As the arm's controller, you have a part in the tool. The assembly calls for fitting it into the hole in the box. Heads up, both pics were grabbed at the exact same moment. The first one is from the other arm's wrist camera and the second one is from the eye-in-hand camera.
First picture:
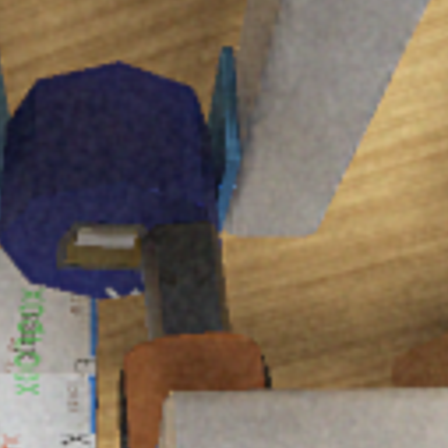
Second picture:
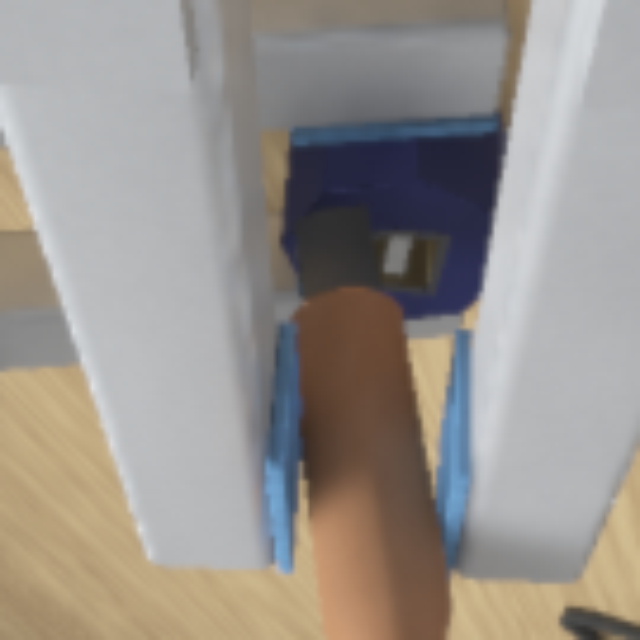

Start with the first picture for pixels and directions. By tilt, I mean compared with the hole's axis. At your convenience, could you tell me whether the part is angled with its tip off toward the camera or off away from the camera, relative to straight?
Toward

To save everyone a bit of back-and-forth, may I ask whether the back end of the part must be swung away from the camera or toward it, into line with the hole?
Toward

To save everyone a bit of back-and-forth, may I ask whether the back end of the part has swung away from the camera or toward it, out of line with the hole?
Away

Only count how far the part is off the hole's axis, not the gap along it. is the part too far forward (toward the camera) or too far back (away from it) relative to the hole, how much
too far forward, 6.6 mm

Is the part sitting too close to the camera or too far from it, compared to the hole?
Too close

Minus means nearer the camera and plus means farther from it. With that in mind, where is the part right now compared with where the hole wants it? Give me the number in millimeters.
-6.6 mm

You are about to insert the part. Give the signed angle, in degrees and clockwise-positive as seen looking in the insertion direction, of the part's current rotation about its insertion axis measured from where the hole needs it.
-7.1°

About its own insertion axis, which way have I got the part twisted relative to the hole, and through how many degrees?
Counterclockwise, through 7.1 degrees.

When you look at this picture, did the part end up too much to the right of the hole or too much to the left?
right

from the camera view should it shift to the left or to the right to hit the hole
to the left

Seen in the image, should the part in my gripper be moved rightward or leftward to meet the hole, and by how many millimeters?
Leftward, 8.0 mm
